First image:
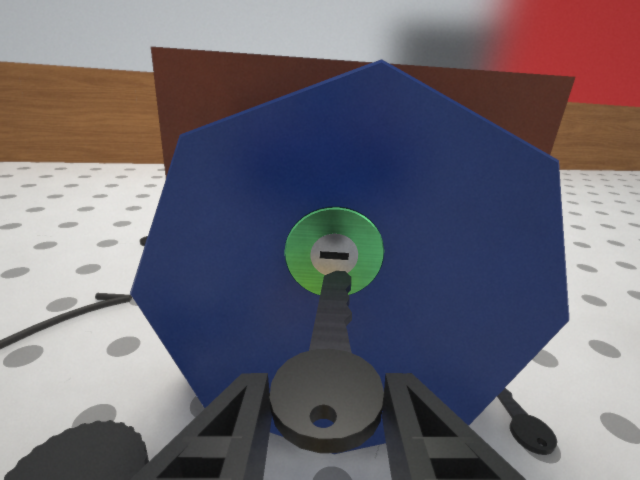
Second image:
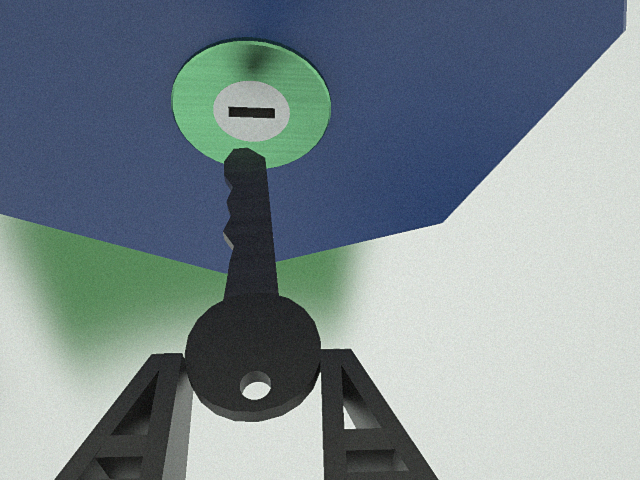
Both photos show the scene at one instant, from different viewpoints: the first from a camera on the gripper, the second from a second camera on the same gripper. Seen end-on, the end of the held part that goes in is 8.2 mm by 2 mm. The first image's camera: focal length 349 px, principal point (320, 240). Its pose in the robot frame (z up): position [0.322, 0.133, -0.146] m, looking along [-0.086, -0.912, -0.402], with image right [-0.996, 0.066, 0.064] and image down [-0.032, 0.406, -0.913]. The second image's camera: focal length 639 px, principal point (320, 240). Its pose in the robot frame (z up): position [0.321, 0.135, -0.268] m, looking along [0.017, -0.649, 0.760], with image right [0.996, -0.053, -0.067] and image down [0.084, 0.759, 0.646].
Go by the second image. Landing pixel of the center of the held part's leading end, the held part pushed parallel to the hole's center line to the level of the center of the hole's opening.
(244, 112)

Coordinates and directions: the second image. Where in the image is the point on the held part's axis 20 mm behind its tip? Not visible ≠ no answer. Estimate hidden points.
(246, 239)

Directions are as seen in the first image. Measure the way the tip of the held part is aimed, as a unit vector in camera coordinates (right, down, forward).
[0.11, -0.39, 0.91]

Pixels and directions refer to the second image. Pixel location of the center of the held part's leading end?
(241, 152)

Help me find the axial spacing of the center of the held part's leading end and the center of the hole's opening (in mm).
11.1

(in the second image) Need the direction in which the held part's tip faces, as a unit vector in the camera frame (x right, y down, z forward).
[-0.12, -0.76, 0.64]

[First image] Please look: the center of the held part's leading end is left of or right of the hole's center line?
Right

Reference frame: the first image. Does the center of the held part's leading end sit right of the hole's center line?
Yes

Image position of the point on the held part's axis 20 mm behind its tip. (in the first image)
(335, 318)

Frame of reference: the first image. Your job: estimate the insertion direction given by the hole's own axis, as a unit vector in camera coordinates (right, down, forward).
[0.01, -0.40, 0.92]

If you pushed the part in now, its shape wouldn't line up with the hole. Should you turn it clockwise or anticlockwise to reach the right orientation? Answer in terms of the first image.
Turn it clockwise.

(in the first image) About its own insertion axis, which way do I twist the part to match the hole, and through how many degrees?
Clockwise, through 4 degrees.

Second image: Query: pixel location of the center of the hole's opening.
(251, 112)

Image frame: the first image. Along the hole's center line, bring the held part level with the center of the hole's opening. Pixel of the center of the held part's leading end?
(338, 255)

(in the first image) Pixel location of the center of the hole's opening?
(334, 255)

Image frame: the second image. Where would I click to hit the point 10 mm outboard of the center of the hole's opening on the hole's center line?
(249, 148)

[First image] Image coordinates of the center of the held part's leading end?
(340, 274)
